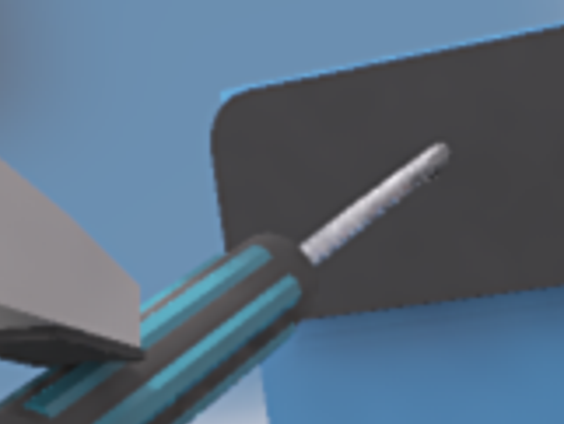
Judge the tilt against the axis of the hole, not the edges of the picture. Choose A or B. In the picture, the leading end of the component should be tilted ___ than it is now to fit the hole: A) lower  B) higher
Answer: A
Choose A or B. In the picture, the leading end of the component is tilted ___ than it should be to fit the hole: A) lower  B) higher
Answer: B
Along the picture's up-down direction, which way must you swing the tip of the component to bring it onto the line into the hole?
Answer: Downward
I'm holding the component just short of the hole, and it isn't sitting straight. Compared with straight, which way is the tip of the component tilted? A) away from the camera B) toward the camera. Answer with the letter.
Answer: A
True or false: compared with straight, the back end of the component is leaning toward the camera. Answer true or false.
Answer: true
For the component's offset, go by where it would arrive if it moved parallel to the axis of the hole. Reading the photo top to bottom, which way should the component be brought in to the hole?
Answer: Toward the bottom
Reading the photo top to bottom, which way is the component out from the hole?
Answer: Toward the top
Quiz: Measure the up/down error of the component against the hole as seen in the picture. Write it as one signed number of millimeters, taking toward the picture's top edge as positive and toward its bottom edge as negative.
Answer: +3 mm
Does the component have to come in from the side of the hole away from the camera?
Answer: No
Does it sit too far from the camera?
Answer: No.
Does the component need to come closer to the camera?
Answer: No.
